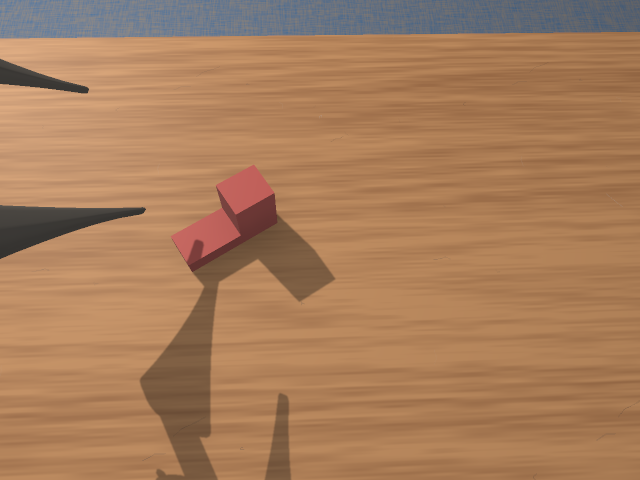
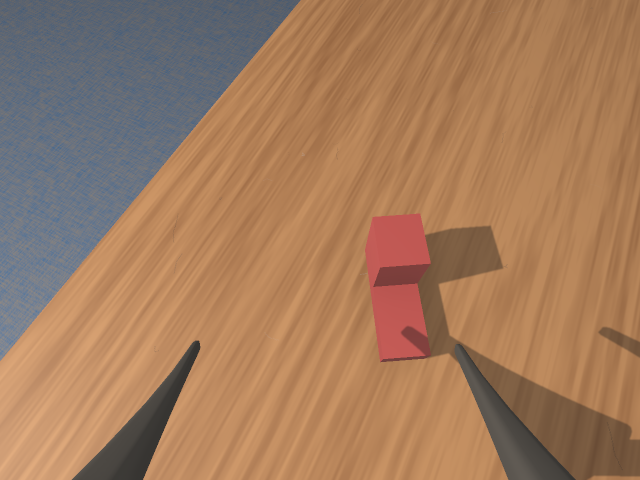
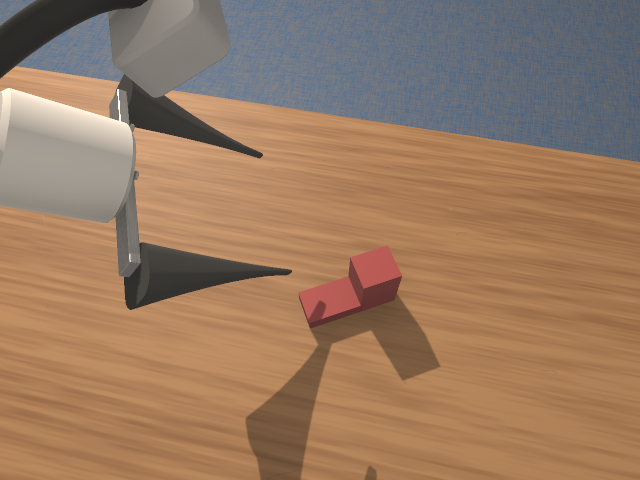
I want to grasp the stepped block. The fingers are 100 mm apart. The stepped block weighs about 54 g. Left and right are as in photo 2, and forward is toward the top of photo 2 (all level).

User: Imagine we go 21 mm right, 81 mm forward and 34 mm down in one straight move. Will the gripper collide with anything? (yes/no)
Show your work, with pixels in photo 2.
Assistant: Path of the gripper's tip: [326, 346] to [362, 208]
Height above the table: 91 mm to 58 mm
Nothing is in the way.
Answer: no
